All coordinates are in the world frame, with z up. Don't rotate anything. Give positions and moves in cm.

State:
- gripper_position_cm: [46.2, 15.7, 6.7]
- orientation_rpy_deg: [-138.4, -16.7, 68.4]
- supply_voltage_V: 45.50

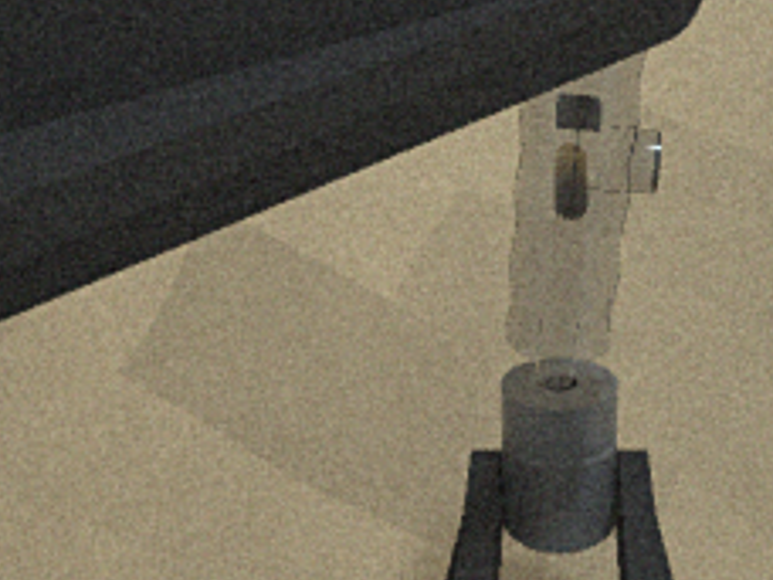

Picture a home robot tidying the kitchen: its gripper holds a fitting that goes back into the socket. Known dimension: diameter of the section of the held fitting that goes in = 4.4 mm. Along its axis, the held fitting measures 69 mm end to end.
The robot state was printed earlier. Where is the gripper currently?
[46.2, 15.7, 6.7]
